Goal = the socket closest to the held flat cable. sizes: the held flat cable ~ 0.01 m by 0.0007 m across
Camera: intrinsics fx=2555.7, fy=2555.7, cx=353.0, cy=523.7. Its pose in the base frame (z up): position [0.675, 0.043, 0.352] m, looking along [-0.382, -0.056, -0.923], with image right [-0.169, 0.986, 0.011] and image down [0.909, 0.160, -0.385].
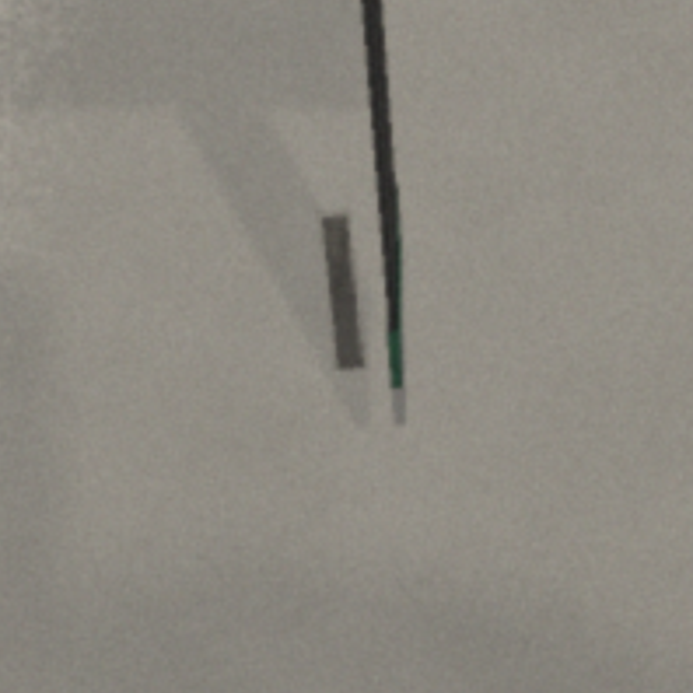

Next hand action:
Tilt the held flat cable's top 4° to the right and 5° toward the viewer, pivoting on its tip. Turn it 6° anticlockwise, as seen from its top. Move the held flat cable 3.6 mm to the left and 8.8 mm away from the viewer. Then push it straight in.
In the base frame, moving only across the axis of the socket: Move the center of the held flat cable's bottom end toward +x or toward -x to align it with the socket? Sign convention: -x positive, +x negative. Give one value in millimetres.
+8.2
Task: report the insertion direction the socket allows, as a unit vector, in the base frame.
[0.00, 0.00, -1.00]
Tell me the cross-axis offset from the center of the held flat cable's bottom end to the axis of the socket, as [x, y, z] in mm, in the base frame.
[-8.2, -4.8, 0.0]
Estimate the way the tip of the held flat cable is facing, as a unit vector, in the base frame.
[0.08, 0.08, -0.99]
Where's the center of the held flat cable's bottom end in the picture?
(399, 351)
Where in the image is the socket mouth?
(342, 289)
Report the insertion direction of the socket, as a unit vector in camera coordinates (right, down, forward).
[-0.01, 0.39, 0.92]
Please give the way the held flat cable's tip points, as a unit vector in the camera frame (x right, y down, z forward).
[0.06, 0.47, 0.88]
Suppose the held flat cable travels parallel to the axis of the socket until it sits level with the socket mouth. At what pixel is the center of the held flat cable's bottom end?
(395, 416)
